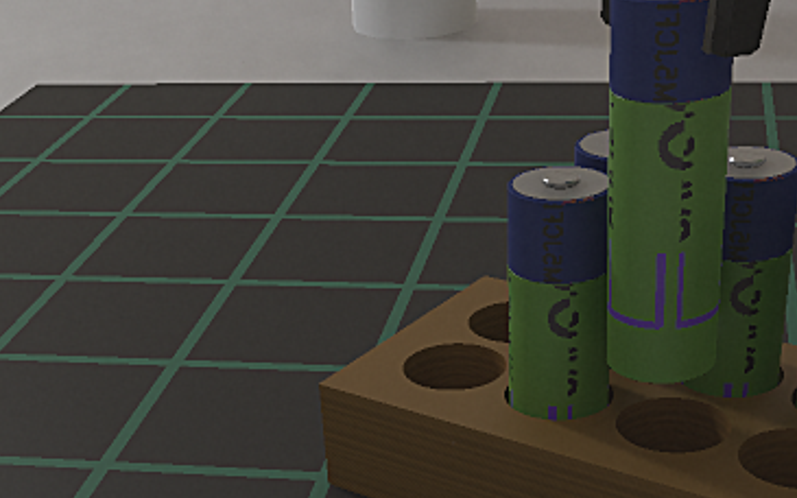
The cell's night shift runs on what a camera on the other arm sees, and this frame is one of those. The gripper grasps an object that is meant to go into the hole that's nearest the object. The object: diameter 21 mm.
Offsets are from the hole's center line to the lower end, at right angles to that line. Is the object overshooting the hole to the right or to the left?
left

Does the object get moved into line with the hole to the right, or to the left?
right

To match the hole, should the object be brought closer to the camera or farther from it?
Farther

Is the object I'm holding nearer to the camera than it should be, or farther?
It's nearer than it should be.

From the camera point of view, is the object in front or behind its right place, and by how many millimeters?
In front, 2.6 mm
